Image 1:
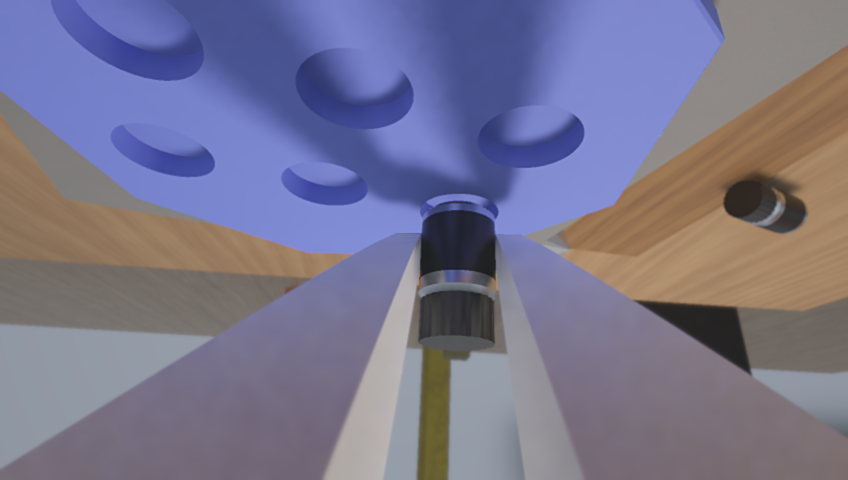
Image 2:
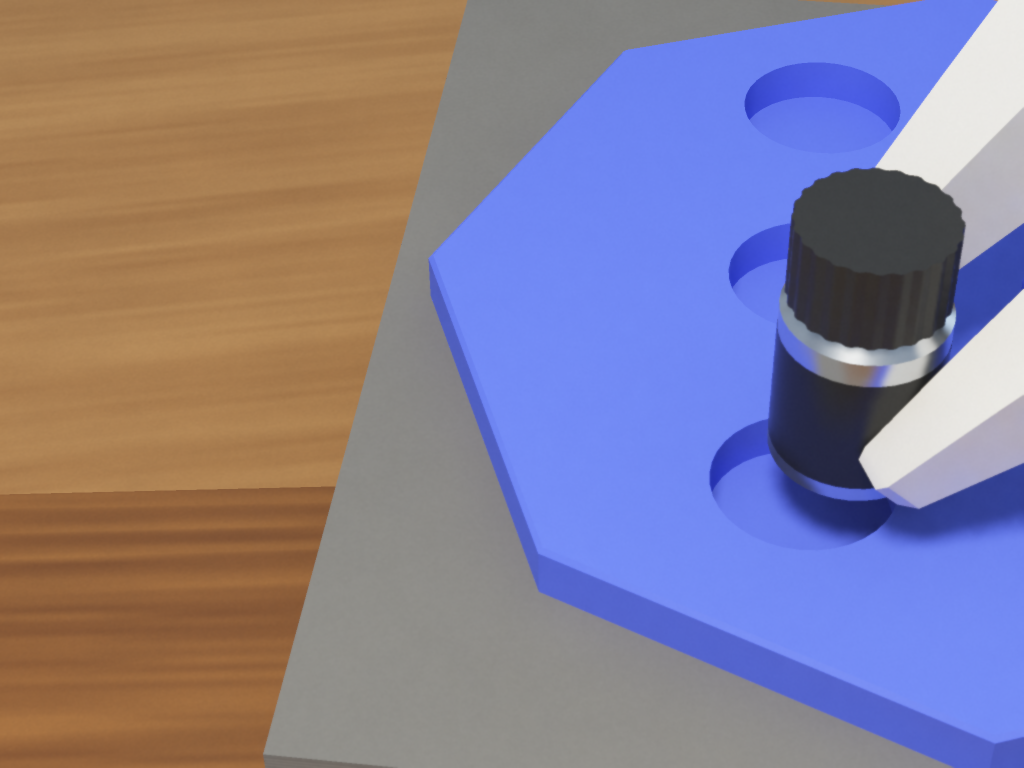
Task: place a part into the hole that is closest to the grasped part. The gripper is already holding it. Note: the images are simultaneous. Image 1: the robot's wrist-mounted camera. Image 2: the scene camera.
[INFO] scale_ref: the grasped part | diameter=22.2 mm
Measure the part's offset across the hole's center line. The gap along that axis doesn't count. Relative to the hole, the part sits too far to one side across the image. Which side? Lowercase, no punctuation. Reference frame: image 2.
right

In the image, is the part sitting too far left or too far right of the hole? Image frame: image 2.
Right

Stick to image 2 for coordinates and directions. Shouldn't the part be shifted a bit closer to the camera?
Yes
